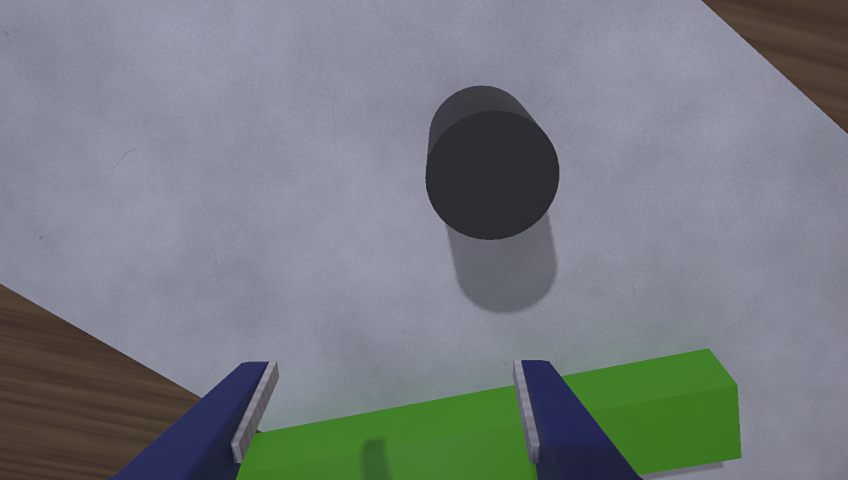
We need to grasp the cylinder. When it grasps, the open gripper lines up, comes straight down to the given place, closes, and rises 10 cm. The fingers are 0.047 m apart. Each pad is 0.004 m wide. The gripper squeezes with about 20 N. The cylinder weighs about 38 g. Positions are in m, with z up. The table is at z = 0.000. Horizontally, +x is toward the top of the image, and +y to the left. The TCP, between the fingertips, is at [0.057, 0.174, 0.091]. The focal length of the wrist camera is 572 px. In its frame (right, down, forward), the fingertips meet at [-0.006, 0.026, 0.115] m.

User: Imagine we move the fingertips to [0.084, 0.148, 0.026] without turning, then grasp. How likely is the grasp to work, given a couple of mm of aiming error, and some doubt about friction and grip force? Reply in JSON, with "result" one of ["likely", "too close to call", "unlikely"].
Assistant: {"result": "likely"}

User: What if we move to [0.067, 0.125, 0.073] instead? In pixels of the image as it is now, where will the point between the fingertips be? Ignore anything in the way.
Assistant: [620, 282]
